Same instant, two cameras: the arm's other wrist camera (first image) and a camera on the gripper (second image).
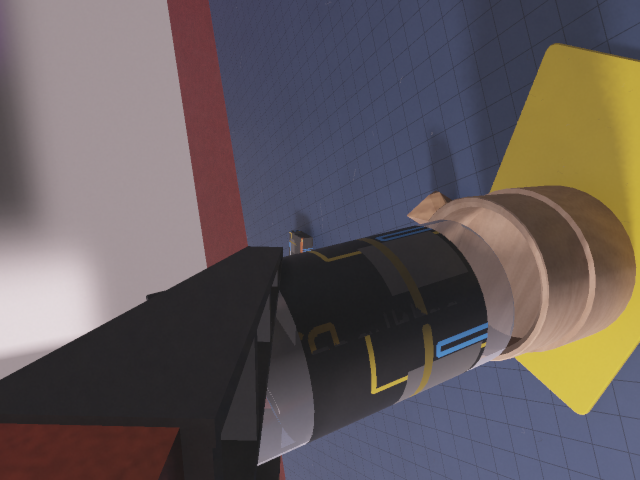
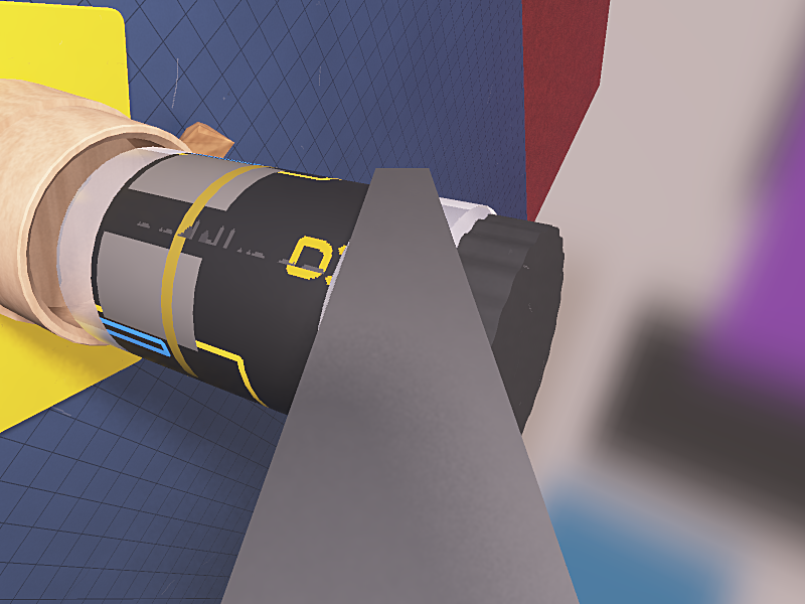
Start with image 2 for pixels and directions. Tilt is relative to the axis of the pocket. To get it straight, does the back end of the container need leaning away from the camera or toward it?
Away from the camera

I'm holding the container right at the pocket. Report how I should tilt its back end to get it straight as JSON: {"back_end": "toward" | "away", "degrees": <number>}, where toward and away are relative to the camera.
{"back_end": "away", "degrees": 4}

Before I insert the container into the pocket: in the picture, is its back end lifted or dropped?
Lifted

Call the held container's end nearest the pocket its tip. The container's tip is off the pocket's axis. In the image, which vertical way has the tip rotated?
Down

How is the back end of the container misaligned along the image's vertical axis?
Tilted up

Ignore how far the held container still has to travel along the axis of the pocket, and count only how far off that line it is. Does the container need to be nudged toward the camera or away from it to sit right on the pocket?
Away from it

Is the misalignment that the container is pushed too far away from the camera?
No
